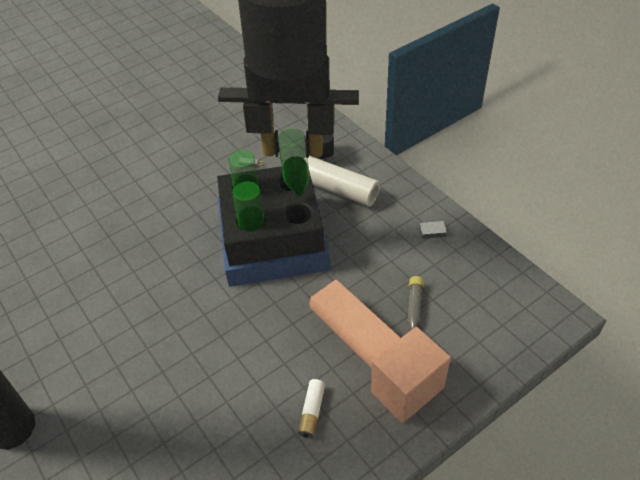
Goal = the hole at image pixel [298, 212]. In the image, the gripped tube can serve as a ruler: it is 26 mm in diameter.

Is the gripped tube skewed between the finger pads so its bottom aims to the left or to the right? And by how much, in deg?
4° right
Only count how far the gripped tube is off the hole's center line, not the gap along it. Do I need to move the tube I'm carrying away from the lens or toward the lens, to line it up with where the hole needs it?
I need to move it toward the lens.
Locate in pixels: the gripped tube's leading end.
(299, 194)
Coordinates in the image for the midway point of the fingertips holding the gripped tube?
(292, 153)
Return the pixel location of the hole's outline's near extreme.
(298, 222)
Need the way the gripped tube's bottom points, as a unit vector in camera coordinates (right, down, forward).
[0.08, 0.67, 0.74]
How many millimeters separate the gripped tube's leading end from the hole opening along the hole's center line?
8.7 mm
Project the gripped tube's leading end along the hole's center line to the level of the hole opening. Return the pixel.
(300, 200)
